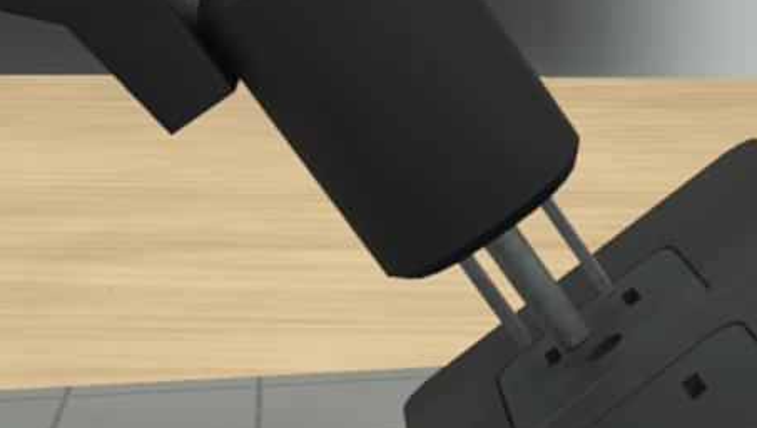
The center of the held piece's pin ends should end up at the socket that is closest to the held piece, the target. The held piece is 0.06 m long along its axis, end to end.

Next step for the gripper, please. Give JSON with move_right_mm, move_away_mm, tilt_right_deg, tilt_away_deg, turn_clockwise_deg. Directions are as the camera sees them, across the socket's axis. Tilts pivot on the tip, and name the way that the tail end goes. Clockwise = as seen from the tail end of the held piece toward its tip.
{"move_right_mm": 2.0, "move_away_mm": -2.2, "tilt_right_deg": -2, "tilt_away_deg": 3, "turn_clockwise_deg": -3}
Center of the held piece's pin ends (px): x=571, y=328
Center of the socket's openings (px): x=597, y=336
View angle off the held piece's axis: 72°
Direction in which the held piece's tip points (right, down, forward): [0.54, 0.78, 0.30]
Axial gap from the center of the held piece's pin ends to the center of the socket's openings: 2.3 mm
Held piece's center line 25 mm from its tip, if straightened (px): x=452, y=175
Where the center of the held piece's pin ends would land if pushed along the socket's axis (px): x=582, y=342
